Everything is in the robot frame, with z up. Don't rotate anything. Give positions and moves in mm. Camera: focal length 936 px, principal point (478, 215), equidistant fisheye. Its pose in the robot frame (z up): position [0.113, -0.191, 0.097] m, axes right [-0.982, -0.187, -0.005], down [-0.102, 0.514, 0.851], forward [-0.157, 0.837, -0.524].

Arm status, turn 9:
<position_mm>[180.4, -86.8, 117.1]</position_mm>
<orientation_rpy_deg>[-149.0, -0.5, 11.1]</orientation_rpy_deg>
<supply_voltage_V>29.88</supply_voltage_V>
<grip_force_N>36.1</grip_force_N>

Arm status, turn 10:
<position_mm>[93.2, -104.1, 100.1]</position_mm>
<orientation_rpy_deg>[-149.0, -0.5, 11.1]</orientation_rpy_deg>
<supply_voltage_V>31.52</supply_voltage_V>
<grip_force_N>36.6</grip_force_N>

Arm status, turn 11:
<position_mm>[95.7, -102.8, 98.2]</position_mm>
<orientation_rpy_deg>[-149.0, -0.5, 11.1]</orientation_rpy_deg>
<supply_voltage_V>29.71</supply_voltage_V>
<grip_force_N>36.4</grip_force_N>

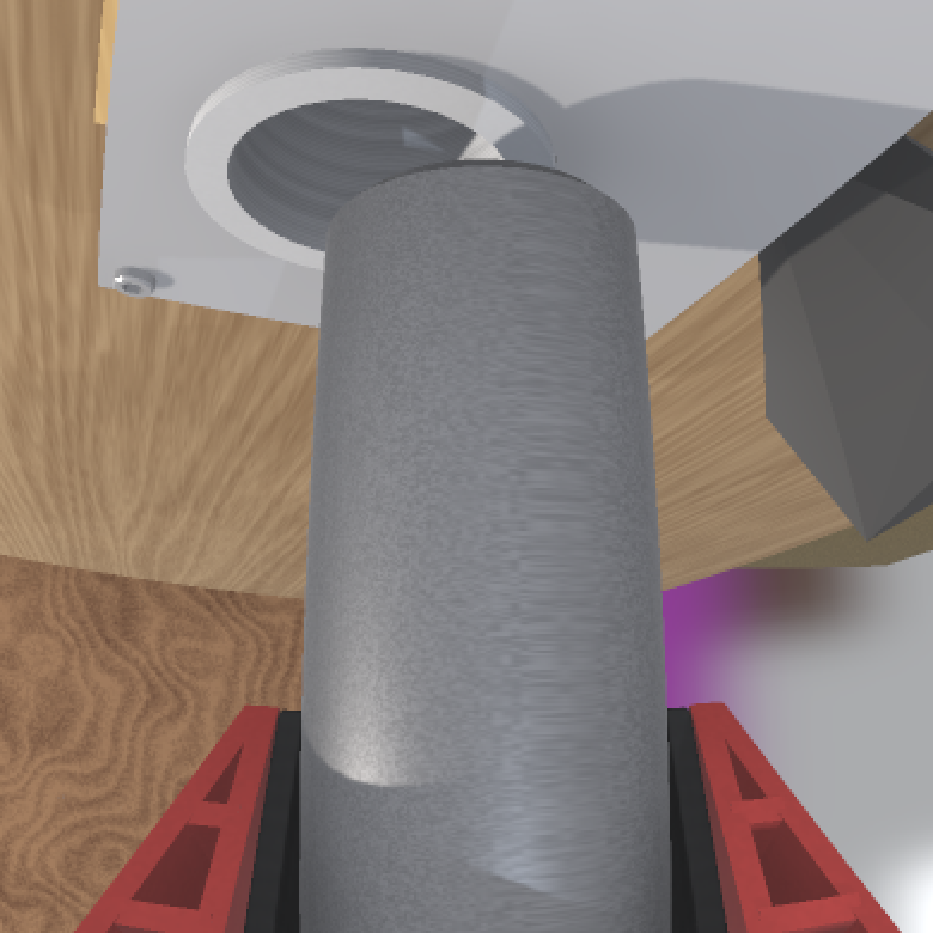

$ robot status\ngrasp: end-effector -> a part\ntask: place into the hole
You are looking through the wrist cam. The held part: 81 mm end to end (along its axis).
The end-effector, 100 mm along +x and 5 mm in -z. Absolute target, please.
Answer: [195.7, -102.8, 93.2]
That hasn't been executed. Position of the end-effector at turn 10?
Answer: [93.2, -104.1, 100.1]
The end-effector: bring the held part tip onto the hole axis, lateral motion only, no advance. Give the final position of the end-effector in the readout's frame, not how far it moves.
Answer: [107.3, -97.2, 98.2]
